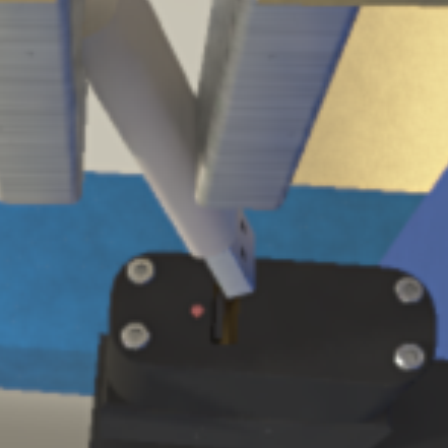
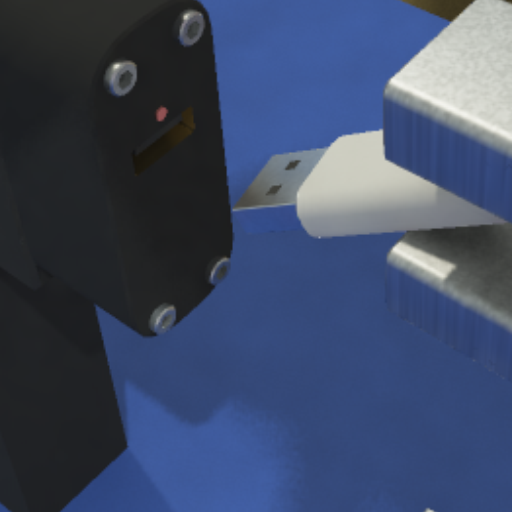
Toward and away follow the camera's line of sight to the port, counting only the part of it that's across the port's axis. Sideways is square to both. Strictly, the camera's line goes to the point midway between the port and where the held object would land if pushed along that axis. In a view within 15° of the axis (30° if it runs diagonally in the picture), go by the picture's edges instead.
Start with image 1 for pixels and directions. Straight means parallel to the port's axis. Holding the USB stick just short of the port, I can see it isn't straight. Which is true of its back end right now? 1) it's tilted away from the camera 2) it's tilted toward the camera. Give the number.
1

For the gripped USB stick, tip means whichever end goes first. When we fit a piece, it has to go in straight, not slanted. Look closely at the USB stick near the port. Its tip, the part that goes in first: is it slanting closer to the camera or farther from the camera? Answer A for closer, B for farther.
A

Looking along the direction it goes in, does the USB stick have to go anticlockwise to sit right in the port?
No

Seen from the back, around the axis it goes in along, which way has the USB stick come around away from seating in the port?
Counterclockwise

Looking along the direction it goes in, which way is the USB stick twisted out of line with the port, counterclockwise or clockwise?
It's twisted 3° counterclockwise out of line.

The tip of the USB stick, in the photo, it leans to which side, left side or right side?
right

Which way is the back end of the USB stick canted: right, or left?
It's canted left.

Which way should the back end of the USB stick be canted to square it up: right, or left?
It should be canted right.
